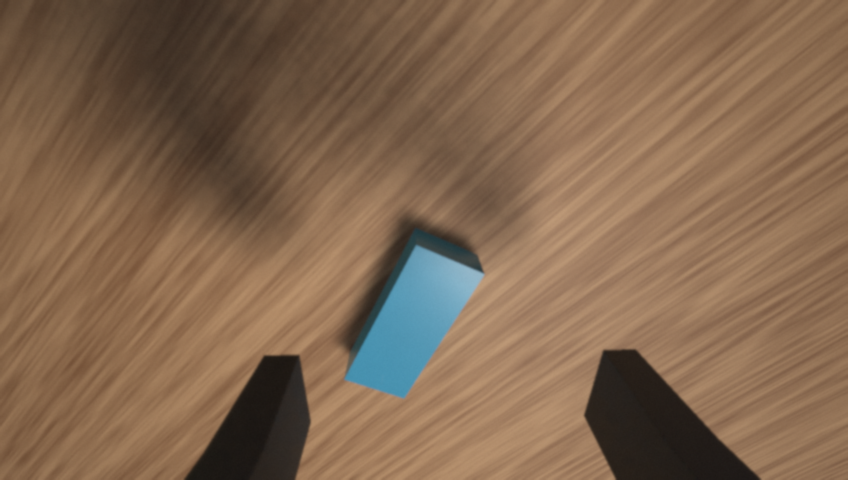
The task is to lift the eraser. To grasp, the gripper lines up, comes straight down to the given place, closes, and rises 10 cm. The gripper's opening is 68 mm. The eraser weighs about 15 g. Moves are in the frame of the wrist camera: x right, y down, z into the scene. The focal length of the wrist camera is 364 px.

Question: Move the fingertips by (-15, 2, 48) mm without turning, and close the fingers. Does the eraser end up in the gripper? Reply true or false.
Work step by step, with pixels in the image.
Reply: Open fingertips: (306, 342) and (491, 339)
Their height above the table: 5 mm
Way in: clear.
The fingers overlap it by 8 mm from their tips.
Width at the pads: 34 mm
Once gripped, the pads press on it head-on.
Weight: about 15 g
Center of mass: (409, 318), 12 mm horizontally from the middle of where it's gripped
The pads can hold that.
Answer: true

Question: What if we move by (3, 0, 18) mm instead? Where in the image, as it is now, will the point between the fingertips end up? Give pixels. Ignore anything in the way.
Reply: (458, 361)

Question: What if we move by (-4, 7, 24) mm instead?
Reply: (432, 376)

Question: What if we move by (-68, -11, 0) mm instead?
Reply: (163, 339)

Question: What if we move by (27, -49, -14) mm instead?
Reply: (594, 167)

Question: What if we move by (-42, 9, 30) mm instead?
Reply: (313, 379)

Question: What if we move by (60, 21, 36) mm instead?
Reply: (622, 406)
